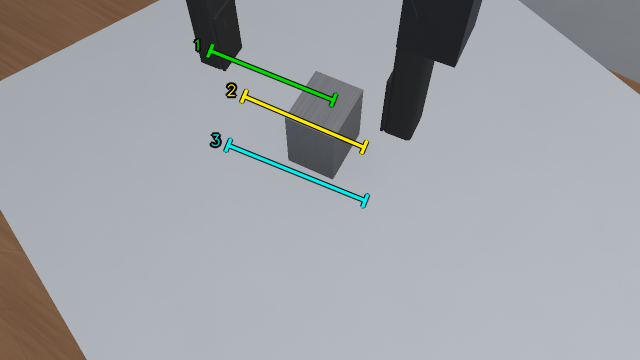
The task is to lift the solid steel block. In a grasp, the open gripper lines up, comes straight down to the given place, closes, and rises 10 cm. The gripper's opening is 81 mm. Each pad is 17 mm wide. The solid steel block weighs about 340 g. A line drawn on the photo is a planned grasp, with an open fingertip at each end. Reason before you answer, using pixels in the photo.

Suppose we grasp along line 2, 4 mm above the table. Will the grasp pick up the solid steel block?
Open fingertips: [244, 96] and [364, 147]
Way in: clear.
The fingers overlap it by 38 mm from their tips.
Width at the pads: 28 mm
Once gripped, the pads press on it head-on.
Weight: about 340 g
Center of mass: [324, 126], 7 mm horizontally from the middle of where it's gripped
The pads can hold that.
Answer: Yes
